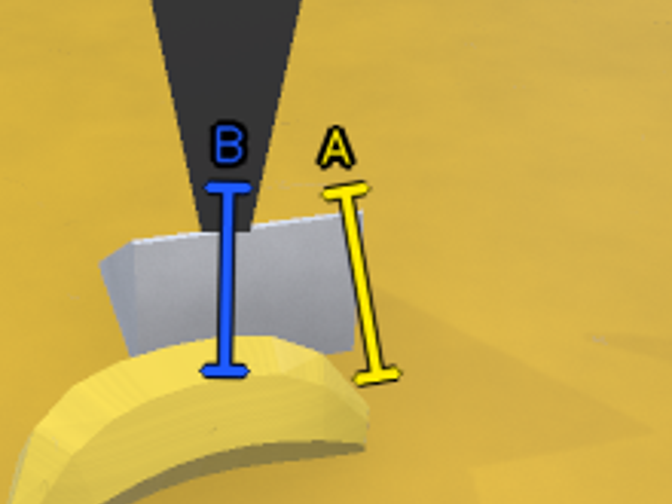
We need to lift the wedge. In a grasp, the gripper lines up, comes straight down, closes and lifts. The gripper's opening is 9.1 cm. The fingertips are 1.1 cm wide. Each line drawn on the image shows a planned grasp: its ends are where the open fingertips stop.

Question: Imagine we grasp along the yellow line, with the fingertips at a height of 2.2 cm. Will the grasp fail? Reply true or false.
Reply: true
